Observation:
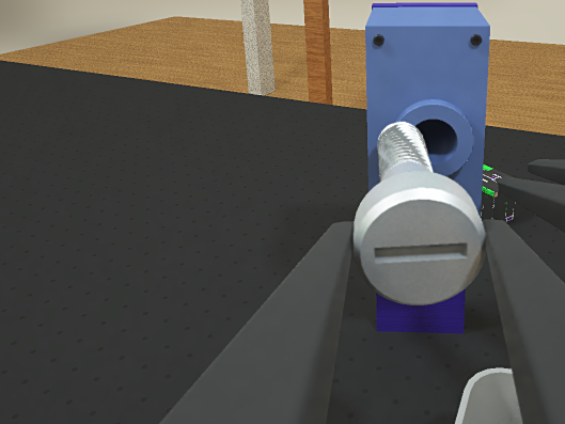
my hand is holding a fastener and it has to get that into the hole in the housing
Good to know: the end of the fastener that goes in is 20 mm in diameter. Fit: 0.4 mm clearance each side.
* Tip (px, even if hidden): [400, 143]
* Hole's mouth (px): [432, 142]
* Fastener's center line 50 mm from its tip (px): [410, 197]
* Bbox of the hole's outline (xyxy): [408, 119, 457, 164]
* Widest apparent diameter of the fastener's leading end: 43 px
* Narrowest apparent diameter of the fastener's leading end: 40 px
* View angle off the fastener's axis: 21.8 deg
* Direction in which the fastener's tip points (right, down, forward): [-0.03, -0.32, 0.95]
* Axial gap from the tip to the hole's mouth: 1 mm
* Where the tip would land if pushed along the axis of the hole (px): [400, 142]

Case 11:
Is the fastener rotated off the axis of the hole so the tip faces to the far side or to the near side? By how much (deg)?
Far side, 0.4 deg

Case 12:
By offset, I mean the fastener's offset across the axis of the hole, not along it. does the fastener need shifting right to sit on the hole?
yes

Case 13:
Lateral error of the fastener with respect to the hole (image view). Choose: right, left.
Left

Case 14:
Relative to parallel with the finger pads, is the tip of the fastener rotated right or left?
Left

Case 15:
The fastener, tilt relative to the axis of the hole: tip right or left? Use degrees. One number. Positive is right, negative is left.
-4.9

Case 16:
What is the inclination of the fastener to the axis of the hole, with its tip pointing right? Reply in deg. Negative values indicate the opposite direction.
-4.9
